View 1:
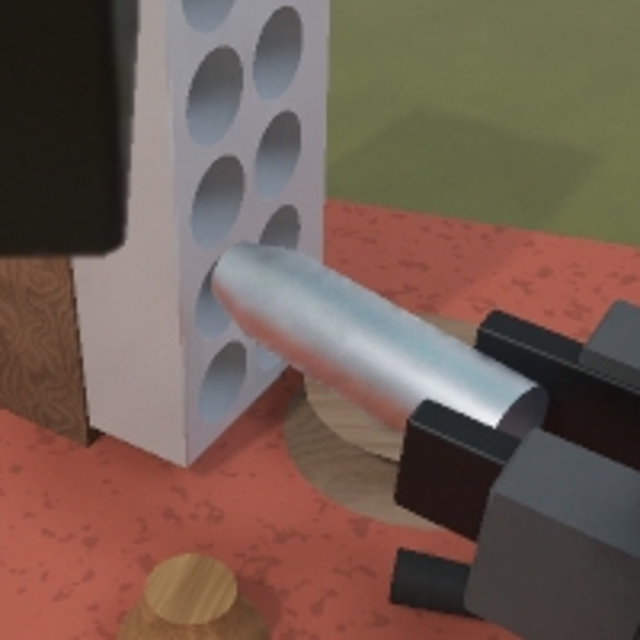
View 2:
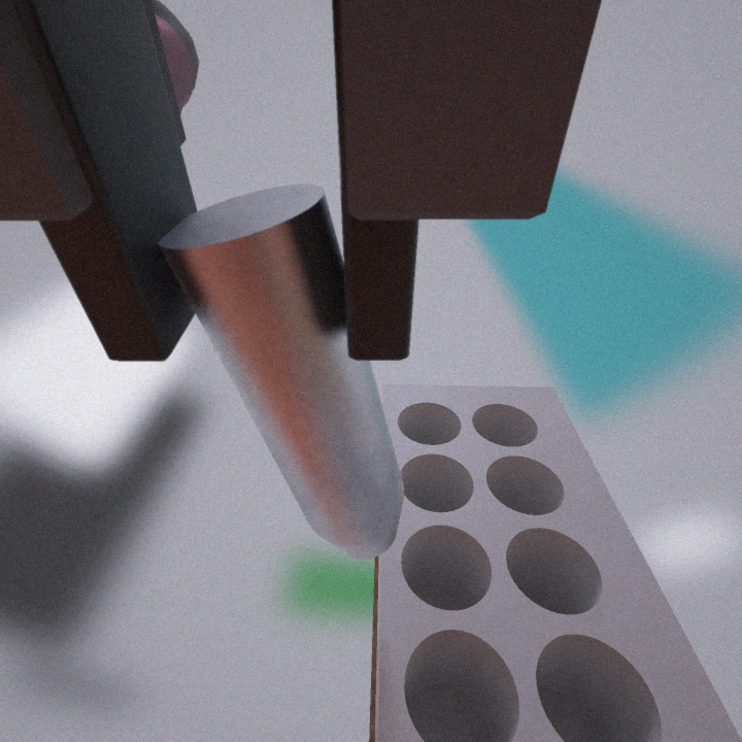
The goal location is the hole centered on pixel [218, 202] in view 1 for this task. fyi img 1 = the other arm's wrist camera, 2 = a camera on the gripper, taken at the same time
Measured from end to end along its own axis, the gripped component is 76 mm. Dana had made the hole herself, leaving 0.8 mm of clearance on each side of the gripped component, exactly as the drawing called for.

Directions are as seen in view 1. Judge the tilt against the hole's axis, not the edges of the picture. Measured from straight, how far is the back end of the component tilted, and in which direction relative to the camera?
8°, toward the camera

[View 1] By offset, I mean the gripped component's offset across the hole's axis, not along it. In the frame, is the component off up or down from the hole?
down

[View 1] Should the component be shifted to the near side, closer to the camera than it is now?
No

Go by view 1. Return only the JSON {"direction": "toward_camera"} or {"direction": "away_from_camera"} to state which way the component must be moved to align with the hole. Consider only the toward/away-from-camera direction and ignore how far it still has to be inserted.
{"direction": "away_from_camera"}

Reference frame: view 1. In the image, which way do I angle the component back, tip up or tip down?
Tip down

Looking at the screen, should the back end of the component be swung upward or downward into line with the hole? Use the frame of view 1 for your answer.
upward
